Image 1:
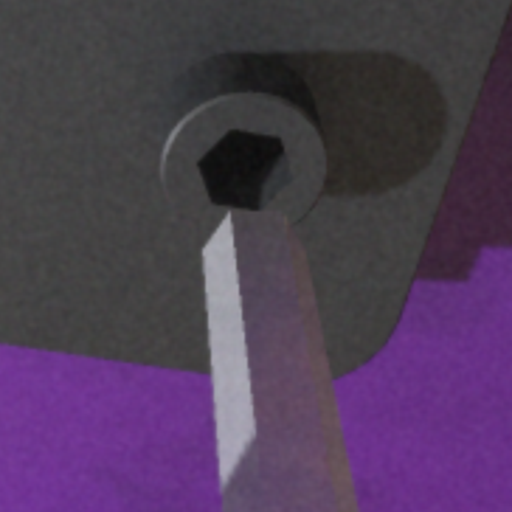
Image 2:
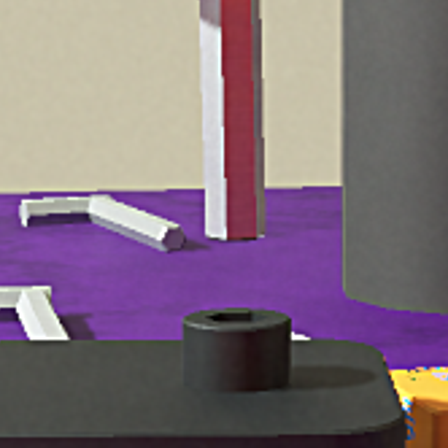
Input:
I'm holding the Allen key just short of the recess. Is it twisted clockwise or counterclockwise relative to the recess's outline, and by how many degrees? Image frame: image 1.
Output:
Counterclockwise, 11 degrees.
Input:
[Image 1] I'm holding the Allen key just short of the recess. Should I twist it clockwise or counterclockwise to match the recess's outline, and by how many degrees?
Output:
Clockwise, 11 degrees.
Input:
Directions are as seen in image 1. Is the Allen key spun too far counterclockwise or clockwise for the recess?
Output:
Counterclockwise
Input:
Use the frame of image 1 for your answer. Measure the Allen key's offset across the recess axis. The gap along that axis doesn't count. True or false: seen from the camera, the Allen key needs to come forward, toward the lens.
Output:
True
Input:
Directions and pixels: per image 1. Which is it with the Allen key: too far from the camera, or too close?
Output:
Too far from the camera, 1 mm.
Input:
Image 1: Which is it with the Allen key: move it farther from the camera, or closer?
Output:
Move it closer to the camera, 1 mm.
